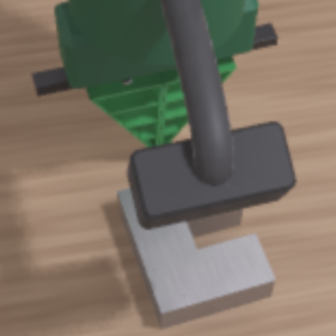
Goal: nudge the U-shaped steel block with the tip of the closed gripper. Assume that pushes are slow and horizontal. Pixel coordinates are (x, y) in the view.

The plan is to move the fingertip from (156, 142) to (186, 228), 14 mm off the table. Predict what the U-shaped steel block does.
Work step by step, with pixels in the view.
In the view, it goes mostly down.
The center of mass is at (190, 245). Projected to the push's height, it's at (190, 240).
The push's line passes through the center of mass.
Pushing down, through the center of mass, slides it with almost no turn.
Answer: It slides along with almost no turn.
